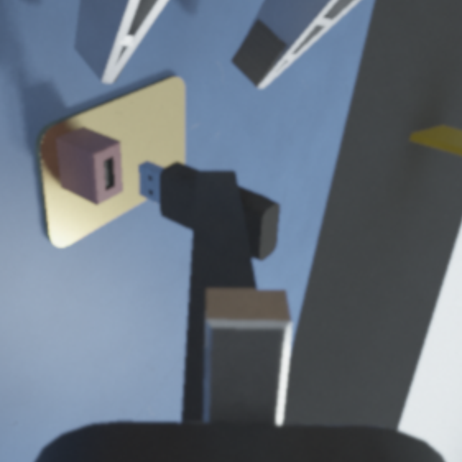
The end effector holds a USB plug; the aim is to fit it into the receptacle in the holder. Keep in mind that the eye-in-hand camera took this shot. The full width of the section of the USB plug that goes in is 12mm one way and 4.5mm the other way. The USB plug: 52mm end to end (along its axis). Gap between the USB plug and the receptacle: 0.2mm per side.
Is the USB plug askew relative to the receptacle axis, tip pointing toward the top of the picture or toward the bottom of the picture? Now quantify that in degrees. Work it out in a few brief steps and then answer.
Tip at [142, 177]
50 mm back along its center line: [264, 230]
If it were straight, that would be at [264, 230]
The difference has a component of 0.0 px toward the top of the picture
At about 3.36 px/mm, that's 0.0 / 3.36 = 0.0 mm
Its rear end leans asin(0.0 / 50) = 0° that way
=> 0 deg

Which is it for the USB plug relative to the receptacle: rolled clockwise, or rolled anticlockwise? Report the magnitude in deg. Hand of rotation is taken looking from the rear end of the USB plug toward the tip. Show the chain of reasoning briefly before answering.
Across its tip, its midline runs from [142, 162] to [143, 192]
Matched to the receptacle, that would run from [142, 162] to [143, 192]
So it's rolled about 0°
=> 0 deg

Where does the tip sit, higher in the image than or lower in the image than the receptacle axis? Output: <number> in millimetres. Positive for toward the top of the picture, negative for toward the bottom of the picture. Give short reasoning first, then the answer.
Tip at [142, 177], receptacle at [109, 173]
Gap along the axis ≈ 14.1 mm
Pushed straight in, it lands at [113, 165]
Its miss has a component of 9.6 px toward the top of the picture
Scale that way ≈ 2.83 px/mm
Offset = 9.6 / 2.83 = 3.4 mm
=> 3.4

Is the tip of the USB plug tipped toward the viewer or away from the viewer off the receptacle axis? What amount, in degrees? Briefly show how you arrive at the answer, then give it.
Tip at [142, 177]
50 mm back along its center line: [264, 230]
If it were straight, that would be at [264, 230]
The difference has a component of 0.0 px toward the viewer
At about 1.5 px/mm, that's 0.0 / 1.5 = 0.0 mm
Its rear end leans asin(0.0 / 50) = 0° that way
=> 0 deg

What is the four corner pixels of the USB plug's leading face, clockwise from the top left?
[137, 164], [146, 159], [147, 190], [138, 195]
